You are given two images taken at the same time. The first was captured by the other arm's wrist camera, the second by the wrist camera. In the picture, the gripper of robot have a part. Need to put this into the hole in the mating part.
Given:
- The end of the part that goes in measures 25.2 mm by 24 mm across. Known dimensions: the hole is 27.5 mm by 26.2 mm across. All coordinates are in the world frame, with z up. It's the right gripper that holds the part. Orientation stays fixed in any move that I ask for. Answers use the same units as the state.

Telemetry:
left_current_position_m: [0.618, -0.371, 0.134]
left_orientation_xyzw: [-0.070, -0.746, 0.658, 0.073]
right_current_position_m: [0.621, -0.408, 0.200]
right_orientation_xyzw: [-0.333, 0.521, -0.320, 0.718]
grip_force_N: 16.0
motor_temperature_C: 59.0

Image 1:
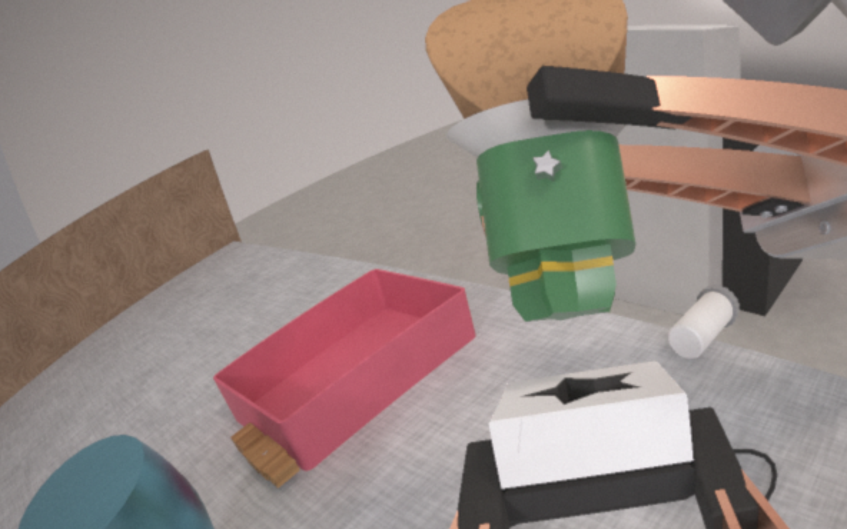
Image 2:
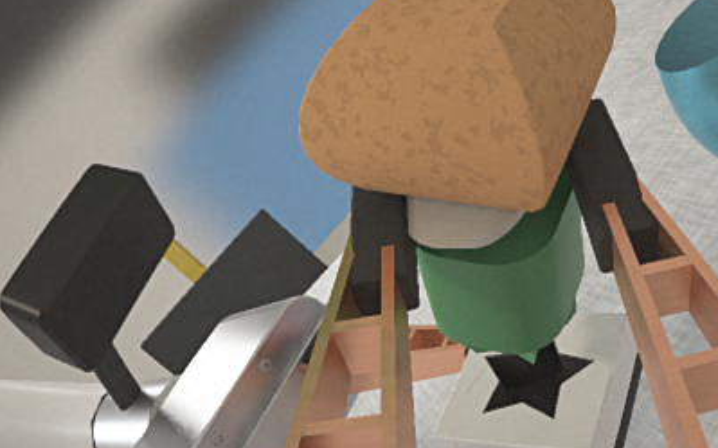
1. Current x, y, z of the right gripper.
[0.621, -0.408, 0.200]
